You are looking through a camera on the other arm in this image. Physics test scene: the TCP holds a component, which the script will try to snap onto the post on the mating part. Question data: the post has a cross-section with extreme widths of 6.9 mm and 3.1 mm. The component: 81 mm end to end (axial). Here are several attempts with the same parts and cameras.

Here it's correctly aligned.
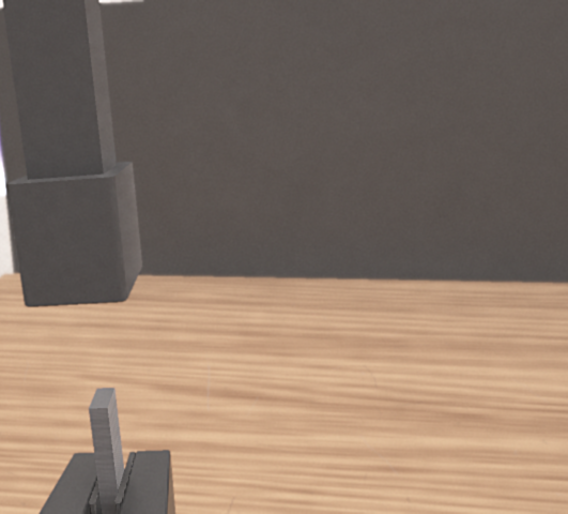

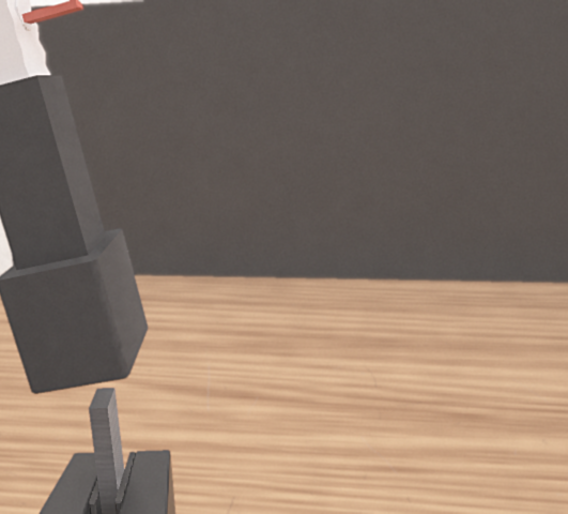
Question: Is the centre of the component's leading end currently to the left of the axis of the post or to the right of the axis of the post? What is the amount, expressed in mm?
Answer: 0.4 mm left

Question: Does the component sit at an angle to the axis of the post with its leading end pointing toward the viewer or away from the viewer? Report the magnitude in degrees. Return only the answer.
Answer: 1.7° toward

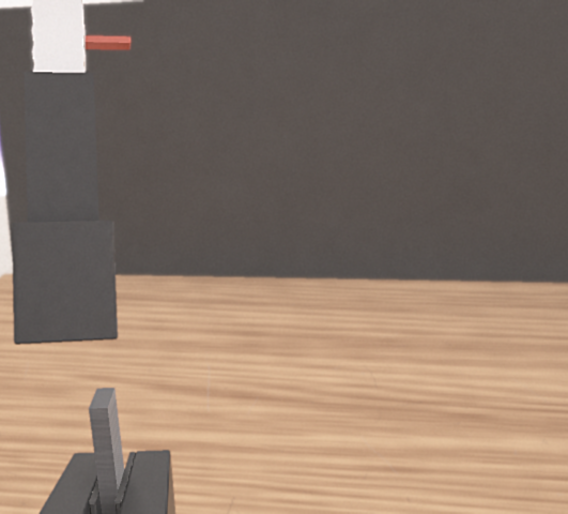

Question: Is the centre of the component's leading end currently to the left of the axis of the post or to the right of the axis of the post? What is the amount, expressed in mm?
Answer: 4.2 mm left

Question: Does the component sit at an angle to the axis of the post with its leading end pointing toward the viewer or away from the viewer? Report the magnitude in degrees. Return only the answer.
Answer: 20.8° toward
